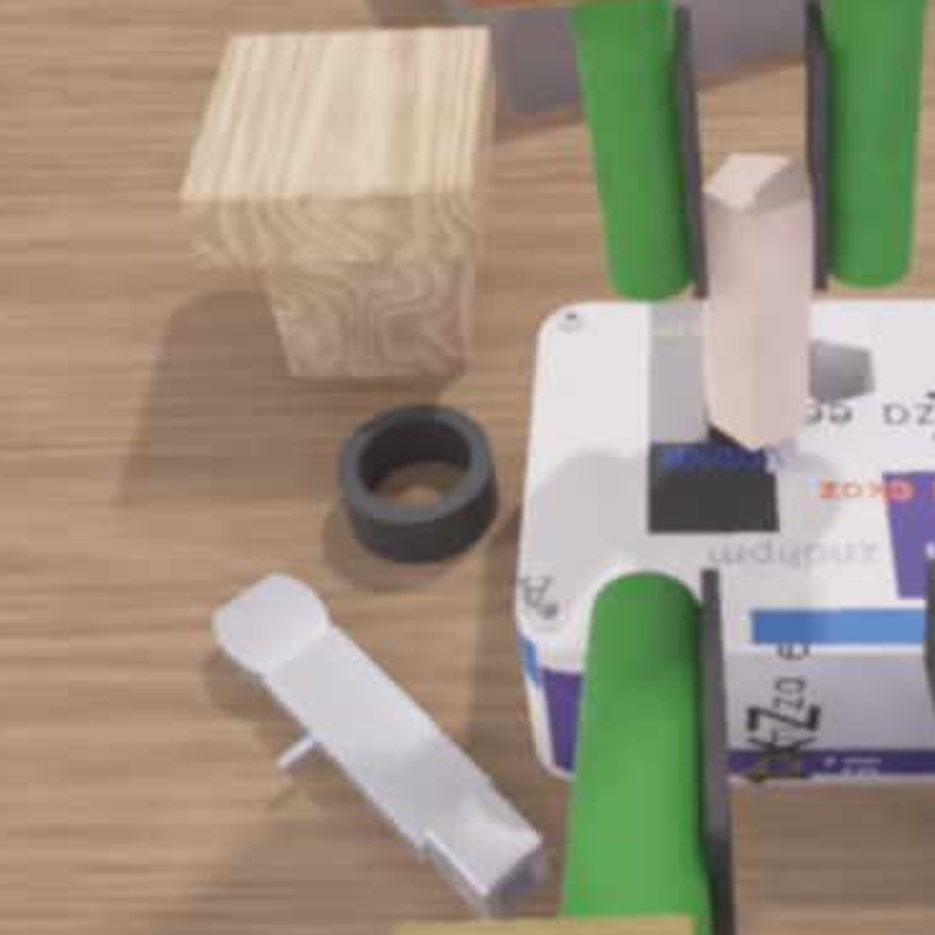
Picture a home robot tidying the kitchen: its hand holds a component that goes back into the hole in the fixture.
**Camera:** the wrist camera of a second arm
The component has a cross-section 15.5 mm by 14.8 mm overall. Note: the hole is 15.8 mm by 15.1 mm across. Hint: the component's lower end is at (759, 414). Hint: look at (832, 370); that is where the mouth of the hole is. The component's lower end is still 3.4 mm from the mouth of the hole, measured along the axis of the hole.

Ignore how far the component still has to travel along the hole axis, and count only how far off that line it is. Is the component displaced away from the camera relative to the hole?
No
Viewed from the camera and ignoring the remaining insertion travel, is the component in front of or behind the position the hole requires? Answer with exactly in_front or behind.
in_front
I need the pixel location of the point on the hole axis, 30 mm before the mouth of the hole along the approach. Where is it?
(847, 231)
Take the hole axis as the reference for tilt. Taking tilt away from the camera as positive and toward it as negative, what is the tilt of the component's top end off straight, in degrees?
+3°
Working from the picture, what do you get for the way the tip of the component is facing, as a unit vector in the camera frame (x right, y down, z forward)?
[0.06, 0.73, 0.68]
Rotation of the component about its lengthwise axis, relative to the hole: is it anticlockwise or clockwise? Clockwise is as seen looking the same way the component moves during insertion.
anticlockwise
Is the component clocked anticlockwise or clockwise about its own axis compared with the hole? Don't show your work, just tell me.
anticlockwise
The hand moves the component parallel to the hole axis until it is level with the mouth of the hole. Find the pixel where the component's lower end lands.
(758, 428)
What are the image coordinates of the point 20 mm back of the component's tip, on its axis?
(760, 317)
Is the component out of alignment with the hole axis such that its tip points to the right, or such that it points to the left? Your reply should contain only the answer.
right
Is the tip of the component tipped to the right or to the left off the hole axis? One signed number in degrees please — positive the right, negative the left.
2
